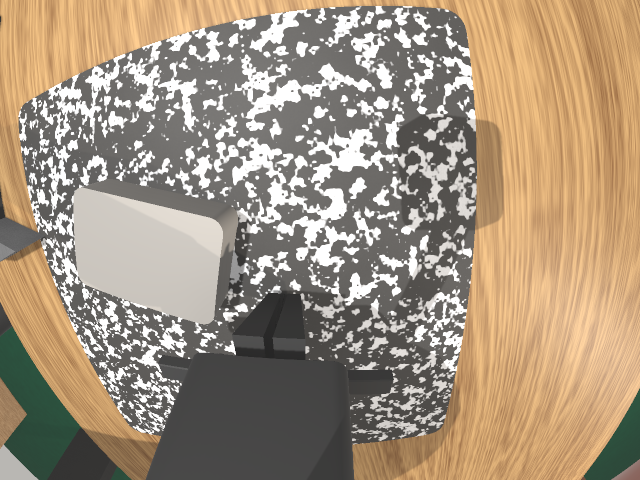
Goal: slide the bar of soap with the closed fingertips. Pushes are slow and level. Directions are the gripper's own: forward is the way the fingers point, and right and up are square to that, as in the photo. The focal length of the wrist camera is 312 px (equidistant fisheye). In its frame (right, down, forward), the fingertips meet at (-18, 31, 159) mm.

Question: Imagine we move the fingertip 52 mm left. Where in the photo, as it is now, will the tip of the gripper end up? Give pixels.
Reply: (191, 294)

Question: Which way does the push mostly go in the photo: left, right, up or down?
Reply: left

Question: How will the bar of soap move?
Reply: It slides, and turns clockwise by about 20° (seen from above).

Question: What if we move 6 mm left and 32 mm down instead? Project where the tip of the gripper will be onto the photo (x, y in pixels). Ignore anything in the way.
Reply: (277, 342)

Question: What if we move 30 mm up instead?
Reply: (282, 249)
